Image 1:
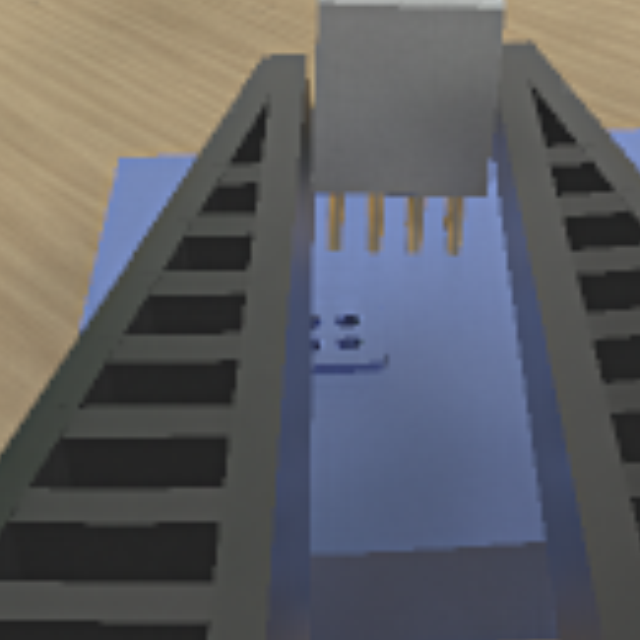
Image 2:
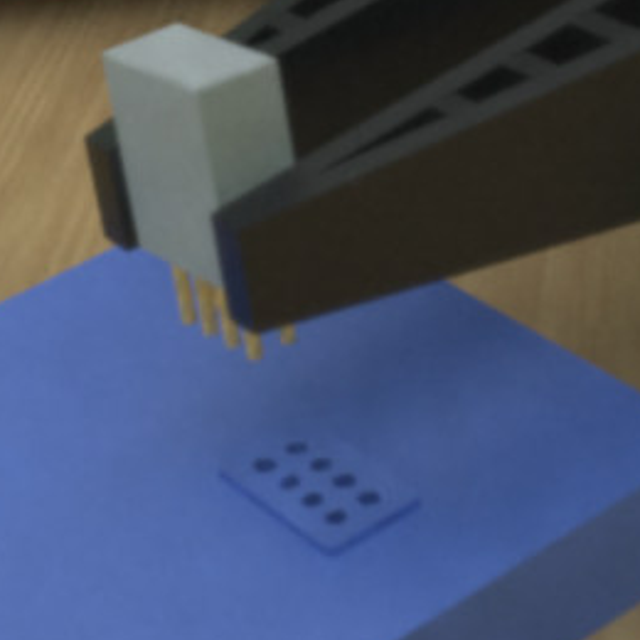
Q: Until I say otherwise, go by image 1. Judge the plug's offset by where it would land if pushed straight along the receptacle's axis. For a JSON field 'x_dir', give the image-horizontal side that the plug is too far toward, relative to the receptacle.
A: right
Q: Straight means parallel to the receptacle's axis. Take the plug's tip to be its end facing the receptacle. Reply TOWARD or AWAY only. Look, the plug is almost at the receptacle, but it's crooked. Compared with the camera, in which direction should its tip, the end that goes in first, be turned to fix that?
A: TOWARD
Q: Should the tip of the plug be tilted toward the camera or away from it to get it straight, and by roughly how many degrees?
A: Toward the camera, 3.2°
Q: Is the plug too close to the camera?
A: Yes.
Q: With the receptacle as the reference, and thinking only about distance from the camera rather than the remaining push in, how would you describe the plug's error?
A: Closer to the camera than the target
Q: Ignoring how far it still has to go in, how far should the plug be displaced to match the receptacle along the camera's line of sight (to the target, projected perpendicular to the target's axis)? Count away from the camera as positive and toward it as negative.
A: +1.1 mm
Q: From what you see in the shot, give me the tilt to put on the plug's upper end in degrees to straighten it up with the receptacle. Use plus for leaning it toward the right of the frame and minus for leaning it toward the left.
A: -5.8°
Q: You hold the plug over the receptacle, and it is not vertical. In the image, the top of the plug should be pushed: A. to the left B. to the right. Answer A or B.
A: A
